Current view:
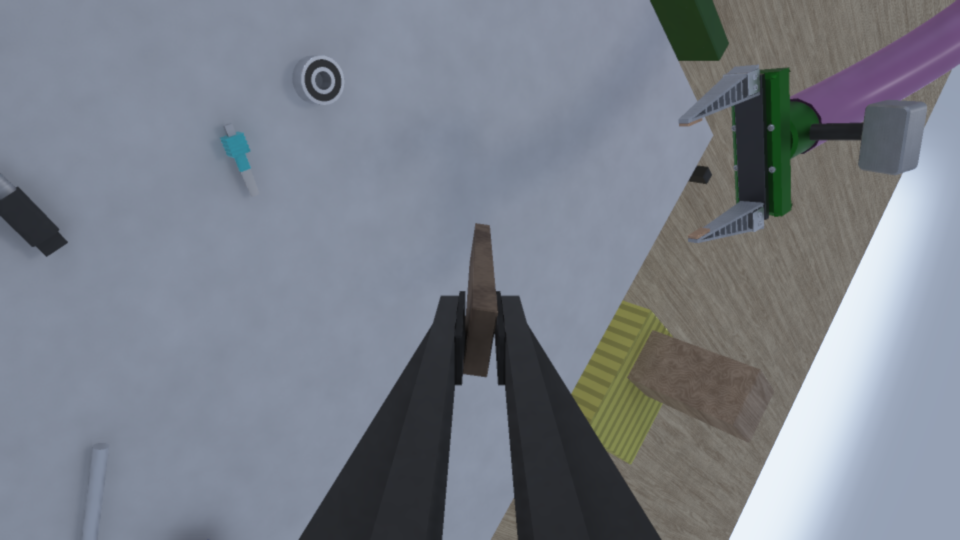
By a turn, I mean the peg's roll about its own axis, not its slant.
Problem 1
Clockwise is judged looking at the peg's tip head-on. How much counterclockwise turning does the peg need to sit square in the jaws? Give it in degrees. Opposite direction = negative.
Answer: -8

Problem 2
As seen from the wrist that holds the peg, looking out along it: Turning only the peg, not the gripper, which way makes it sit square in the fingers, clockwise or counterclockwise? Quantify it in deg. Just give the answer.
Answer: counterclockwise, 8°

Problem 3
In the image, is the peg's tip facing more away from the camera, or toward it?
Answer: away

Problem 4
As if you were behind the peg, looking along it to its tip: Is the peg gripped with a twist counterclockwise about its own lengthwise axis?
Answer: no
